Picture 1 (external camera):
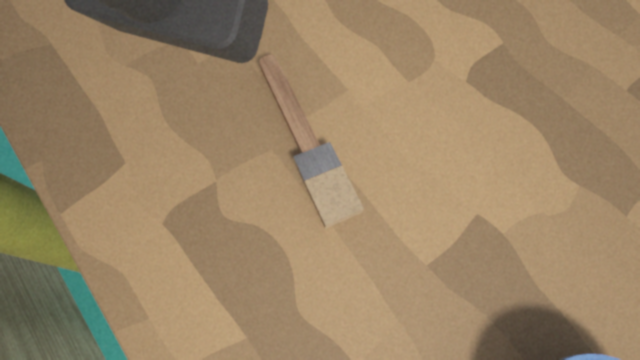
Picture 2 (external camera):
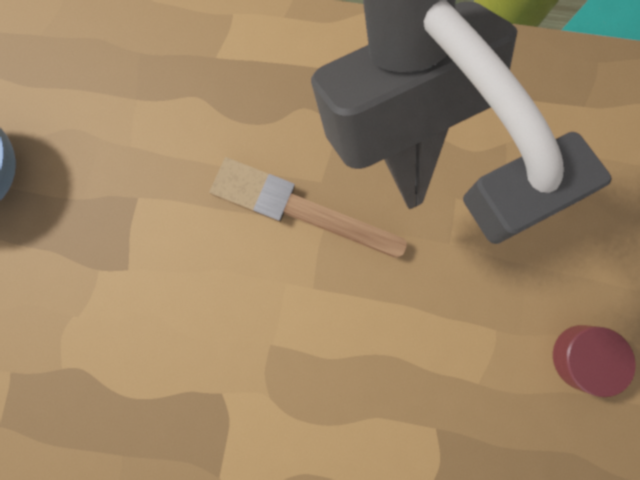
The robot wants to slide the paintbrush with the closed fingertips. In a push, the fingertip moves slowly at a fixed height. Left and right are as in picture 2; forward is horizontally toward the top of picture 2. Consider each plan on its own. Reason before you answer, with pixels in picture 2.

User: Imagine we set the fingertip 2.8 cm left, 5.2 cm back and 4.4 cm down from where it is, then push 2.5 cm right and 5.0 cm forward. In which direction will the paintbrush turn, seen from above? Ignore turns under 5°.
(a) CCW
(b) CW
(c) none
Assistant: Center of mass: (294, 206)
Path: (375, 272) to (401, 218)
Looking along the push, its line passes 9.4 cm right of the center of mass.
Pushing on the right turns it counterclockwise.
Answer: a

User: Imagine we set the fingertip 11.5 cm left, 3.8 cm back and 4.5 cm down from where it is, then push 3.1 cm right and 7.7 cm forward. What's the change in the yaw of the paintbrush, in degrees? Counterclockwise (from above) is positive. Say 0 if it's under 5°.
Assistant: Center of mass: (294, 206)
Path: (280, 257) to (314, 176)
Looking along the push, its line passes 0.6 cm right of the center of mass.
Pushing on the right turns it counterclockwise.
Answer: 32

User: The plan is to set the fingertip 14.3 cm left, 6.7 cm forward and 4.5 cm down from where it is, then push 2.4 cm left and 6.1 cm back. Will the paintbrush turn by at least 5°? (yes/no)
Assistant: Center of mass: (294, 206)
Path: (252, 147) to (225, 209)
Looking along the push, its line passes 5.9 cm right of the center of mass.
Pushing on the right turns it counterclockwise.
Answer: yes

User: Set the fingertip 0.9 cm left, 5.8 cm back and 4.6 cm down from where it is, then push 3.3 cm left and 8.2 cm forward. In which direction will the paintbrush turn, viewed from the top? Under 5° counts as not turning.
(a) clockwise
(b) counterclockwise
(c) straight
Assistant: Center of mass: (294, 206)
Path: (395, 278) to (358, 190)
Looking along the push, its line passes 6.1 cm right of the center of mass.
Pushing on the right turns it counterclockwise.
Answer: b

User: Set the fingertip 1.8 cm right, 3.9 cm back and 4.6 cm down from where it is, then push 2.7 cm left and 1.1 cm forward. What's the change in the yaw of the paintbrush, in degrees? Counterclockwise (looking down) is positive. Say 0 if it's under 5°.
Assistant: Center of mass: (294, 206)
Path: (424, 258) to (394, 246)
The line of the push goes through the center of mass.
That leaves almost no lever to turn it.
Answer: 0

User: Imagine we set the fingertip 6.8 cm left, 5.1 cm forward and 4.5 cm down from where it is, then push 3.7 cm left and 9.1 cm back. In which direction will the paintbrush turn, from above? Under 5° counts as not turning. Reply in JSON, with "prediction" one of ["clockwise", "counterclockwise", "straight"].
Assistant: Center of mass: (294, 206)
Path: (330, 163) to (290, 259)
Looking along the push, its line passes 1.6 cm left of the center of mass.
Pushing on the left turns it clockwise.
Answer: {"prediction": "clockwise"}
